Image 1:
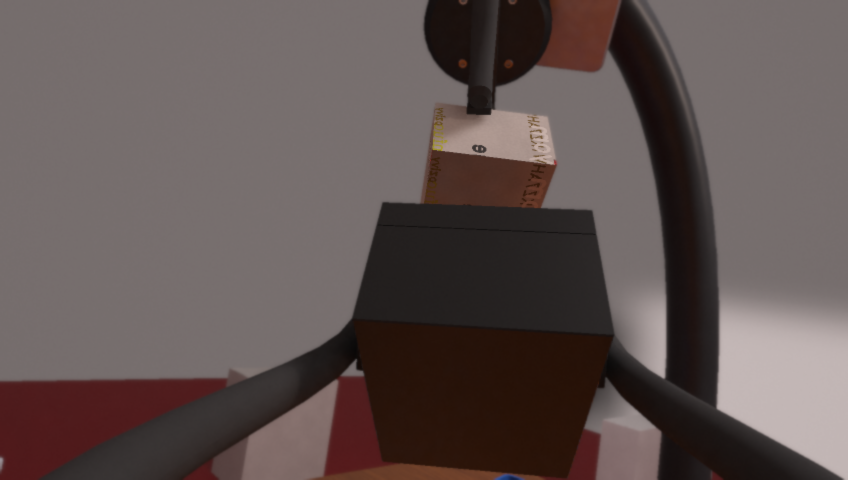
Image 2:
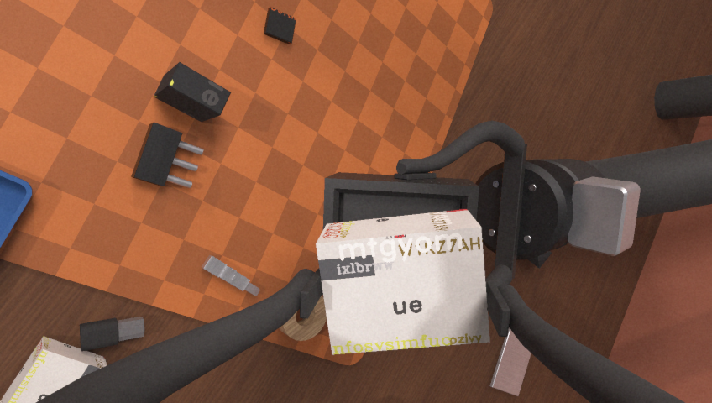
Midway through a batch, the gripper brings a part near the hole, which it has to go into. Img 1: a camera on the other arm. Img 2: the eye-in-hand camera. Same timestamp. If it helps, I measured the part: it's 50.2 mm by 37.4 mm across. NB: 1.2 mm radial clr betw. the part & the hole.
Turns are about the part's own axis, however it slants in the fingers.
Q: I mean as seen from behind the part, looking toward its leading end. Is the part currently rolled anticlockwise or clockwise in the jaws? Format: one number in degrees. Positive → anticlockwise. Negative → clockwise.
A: 9
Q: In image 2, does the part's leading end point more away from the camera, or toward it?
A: Away
